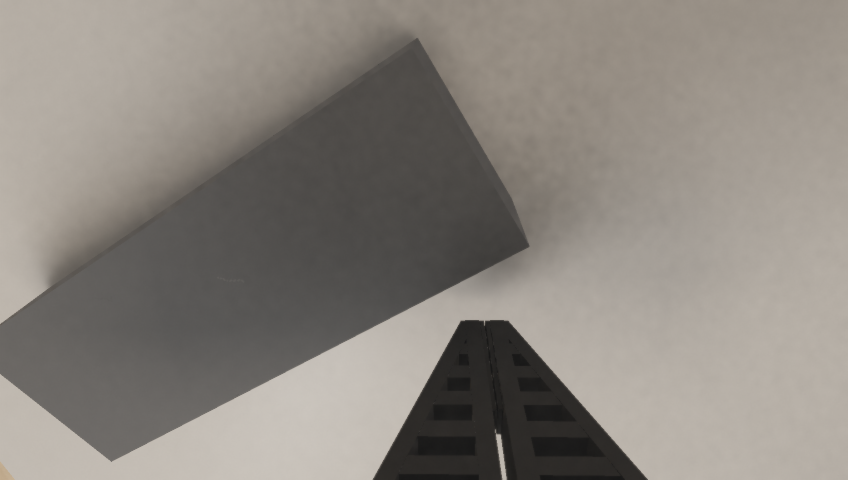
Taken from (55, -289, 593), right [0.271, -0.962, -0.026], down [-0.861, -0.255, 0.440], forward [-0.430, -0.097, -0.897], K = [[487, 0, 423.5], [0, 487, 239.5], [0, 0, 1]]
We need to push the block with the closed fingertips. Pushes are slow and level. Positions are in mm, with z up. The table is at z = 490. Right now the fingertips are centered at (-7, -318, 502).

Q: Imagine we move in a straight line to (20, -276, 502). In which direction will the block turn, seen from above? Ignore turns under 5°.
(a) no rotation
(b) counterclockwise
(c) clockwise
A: b

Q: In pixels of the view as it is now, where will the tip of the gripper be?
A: (325, 172)

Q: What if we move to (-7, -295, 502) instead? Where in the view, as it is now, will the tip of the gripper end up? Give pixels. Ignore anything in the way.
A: (385, 306)

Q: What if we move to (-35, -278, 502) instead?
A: (291, 382)
